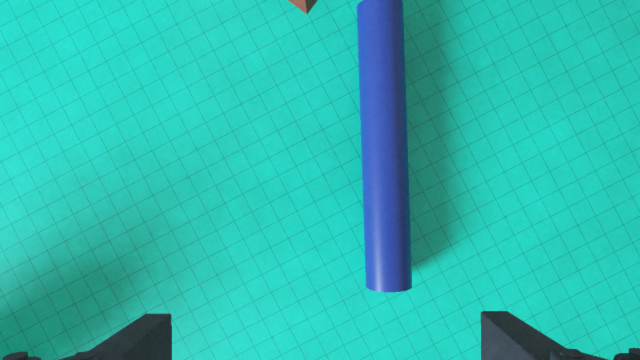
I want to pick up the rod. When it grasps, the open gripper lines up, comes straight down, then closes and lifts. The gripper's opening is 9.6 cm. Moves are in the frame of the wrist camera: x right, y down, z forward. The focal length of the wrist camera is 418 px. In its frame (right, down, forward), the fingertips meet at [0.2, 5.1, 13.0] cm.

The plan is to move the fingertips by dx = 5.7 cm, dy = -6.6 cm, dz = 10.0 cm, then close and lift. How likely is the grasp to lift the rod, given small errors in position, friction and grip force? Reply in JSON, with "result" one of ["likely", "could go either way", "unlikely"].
{"result": "could go either way"}

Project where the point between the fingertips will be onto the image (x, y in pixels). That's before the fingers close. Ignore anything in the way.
[427, 152]

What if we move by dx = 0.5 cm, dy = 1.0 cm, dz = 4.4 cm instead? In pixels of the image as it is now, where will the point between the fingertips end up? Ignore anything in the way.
[337, 326]

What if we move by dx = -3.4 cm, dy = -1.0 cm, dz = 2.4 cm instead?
[232, 292]
